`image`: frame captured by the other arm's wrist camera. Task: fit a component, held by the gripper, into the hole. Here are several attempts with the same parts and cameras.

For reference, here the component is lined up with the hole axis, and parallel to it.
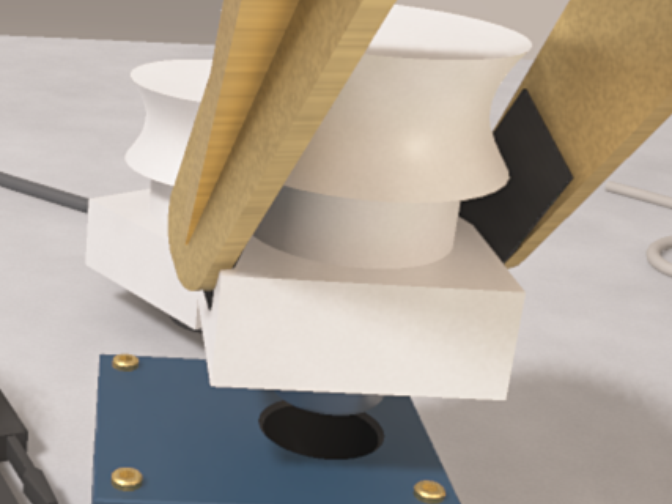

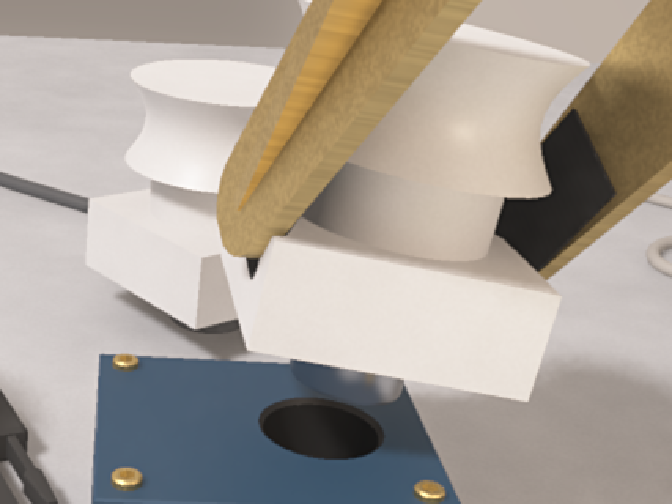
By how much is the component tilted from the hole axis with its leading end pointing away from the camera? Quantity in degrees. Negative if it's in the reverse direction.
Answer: -5

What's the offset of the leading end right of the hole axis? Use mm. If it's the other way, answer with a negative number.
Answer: 3

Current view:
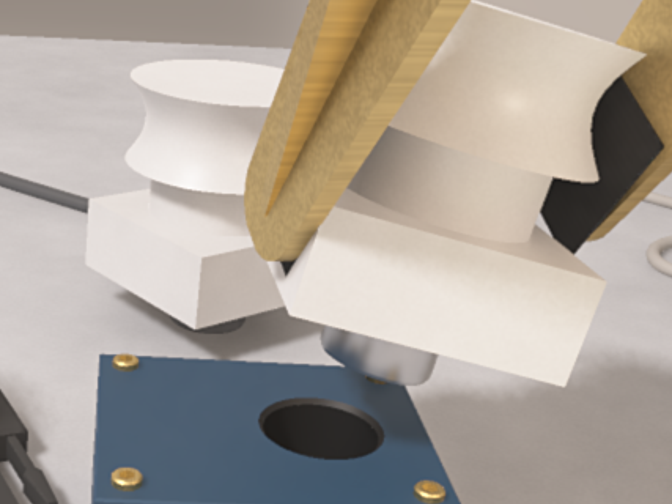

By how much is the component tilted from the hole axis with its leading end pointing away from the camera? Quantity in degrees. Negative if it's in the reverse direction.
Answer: -7

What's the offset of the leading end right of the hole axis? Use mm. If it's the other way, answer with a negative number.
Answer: 8

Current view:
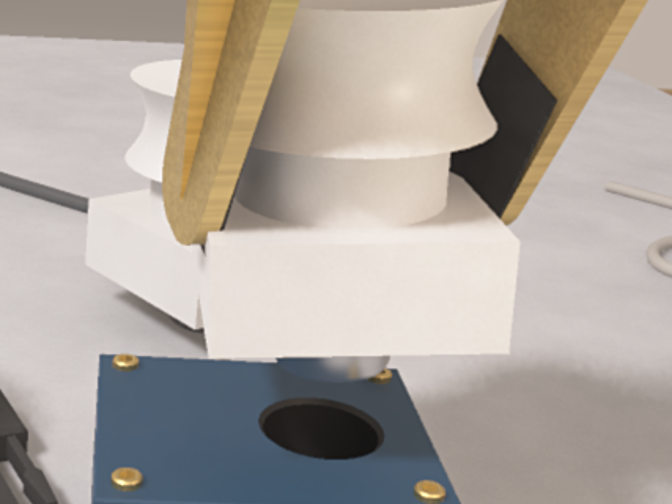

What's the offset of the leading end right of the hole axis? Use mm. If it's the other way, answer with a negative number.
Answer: 0

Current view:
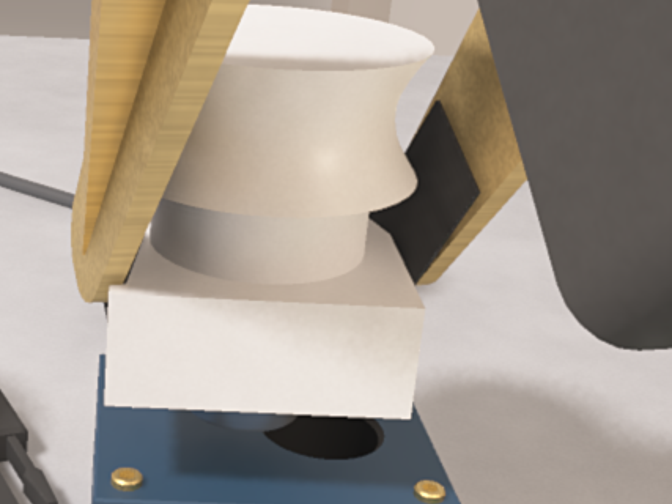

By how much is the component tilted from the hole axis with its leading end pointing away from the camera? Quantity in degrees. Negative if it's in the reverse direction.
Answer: 1

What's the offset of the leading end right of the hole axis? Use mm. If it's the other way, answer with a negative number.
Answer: -15

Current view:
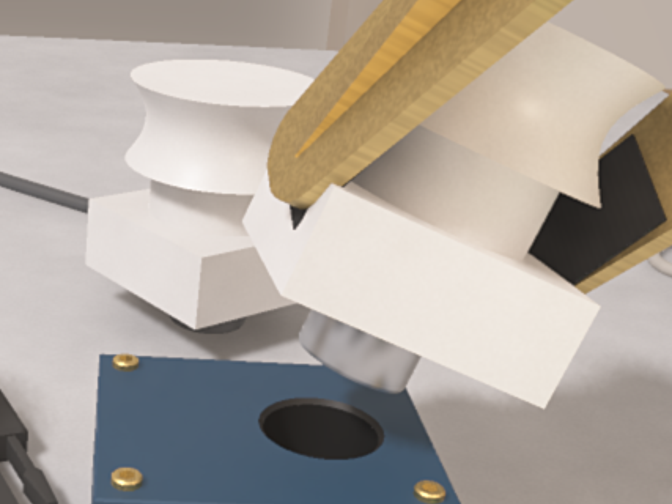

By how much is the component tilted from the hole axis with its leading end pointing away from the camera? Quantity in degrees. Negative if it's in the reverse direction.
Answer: -11

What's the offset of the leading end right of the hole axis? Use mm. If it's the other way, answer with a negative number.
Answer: 4

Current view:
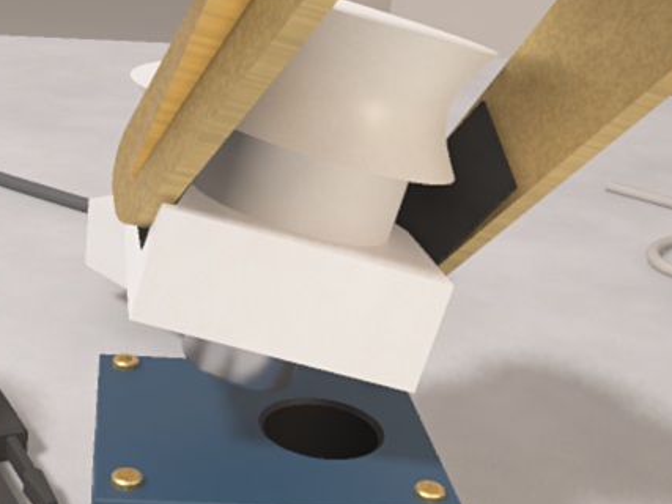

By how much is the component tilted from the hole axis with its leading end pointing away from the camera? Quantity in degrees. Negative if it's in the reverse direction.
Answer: -6

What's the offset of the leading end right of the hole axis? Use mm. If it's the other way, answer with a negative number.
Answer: -17

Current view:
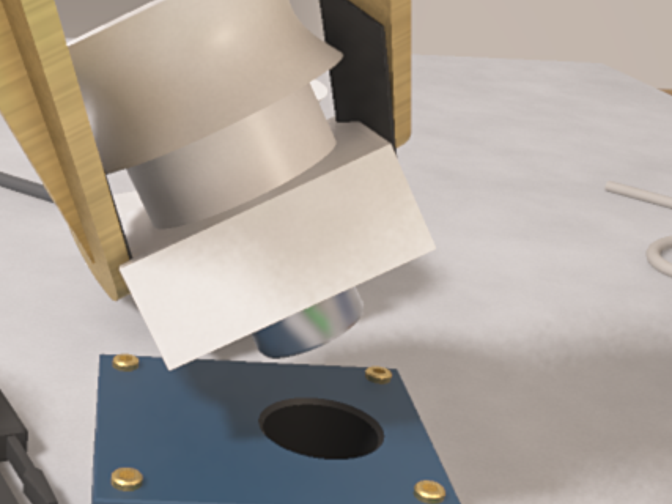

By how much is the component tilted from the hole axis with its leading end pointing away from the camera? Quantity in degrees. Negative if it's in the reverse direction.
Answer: -3

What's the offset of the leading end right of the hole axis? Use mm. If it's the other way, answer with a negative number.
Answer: -4
